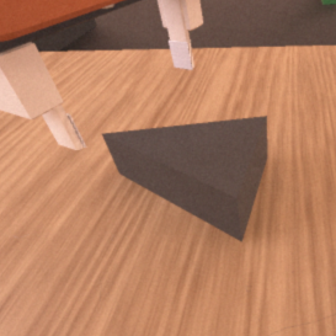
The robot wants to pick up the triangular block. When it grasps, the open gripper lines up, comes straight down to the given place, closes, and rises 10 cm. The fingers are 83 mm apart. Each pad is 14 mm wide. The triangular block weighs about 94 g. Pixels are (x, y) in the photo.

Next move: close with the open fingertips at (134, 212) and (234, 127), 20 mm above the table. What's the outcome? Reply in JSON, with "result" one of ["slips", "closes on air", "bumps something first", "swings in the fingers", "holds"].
{"result": "holds"}
